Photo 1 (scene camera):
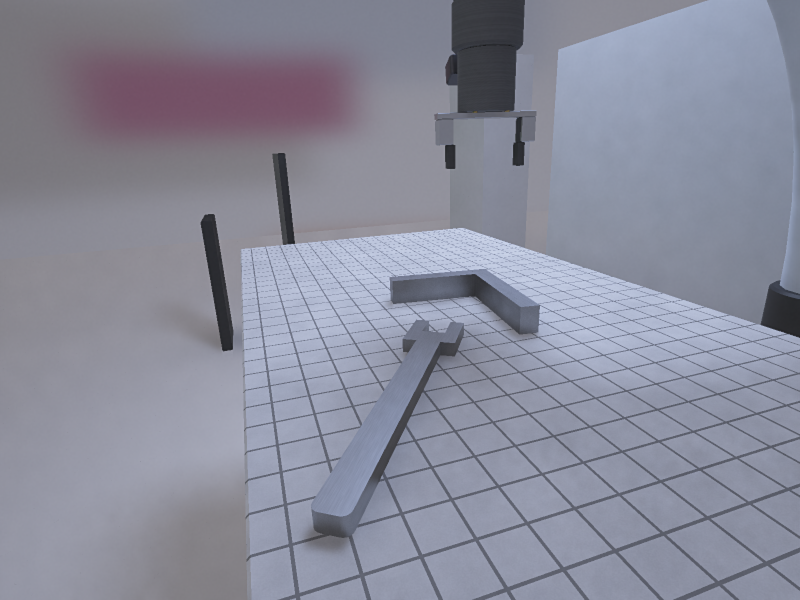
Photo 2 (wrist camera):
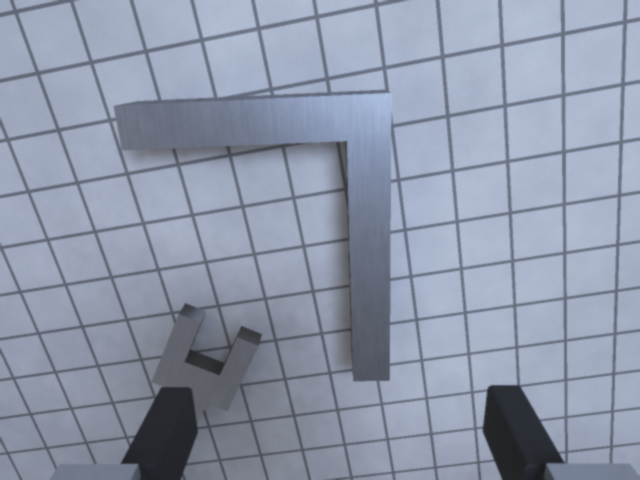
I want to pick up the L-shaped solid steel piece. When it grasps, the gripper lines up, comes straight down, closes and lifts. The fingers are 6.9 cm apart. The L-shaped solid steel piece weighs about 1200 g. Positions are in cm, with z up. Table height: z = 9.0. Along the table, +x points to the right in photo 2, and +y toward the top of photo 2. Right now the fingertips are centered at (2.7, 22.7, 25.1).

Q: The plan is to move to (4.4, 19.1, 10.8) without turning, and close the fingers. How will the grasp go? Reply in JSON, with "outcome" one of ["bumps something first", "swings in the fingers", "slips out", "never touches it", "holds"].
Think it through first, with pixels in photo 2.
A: Open fingertips: (302, 287) and (429, 285)
Their height above the table: 1.8 cm
Way in: clear.
The fingers overlap it by 1.1 cm from their tips.
Width at the pads: 2.0 cm
Once gripped, the pads press on it head-on.
Weight: about 1200 g
Center of mass: (317, 195), 5.6 cm horizontally from the middle of where it's gripped
That's more twist than the pads can resist.
Answer: {"outcome": "swings in the fingers"}

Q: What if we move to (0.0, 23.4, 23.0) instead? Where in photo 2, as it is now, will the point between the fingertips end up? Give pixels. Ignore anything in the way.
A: (240, 338)

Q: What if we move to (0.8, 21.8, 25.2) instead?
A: (260, 441)
